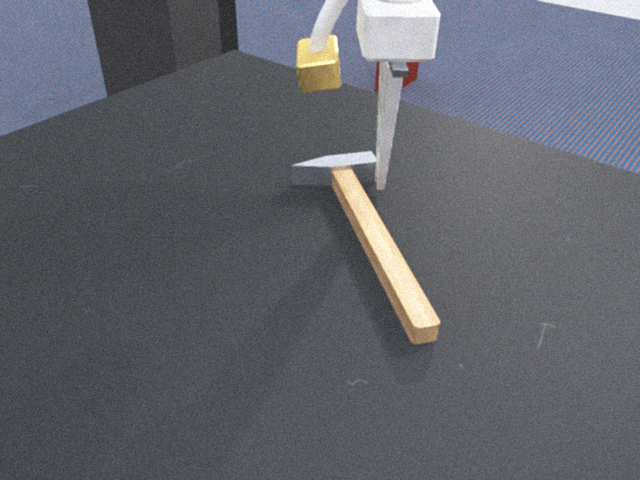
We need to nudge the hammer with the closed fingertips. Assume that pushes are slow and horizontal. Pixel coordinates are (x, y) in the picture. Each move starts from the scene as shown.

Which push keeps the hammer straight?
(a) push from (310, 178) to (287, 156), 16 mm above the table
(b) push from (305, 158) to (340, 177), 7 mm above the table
(b)
